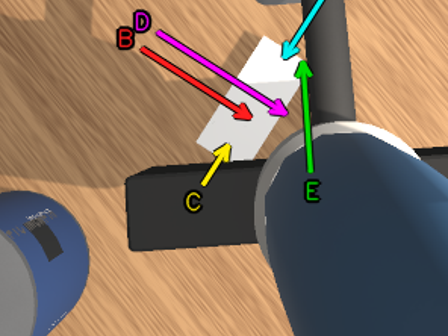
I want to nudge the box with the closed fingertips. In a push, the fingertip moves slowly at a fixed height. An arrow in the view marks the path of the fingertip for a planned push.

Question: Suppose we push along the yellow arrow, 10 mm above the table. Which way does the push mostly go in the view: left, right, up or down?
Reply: up

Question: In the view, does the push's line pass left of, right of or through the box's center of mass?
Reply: Through it

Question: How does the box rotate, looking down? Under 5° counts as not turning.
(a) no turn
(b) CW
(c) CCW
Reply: a
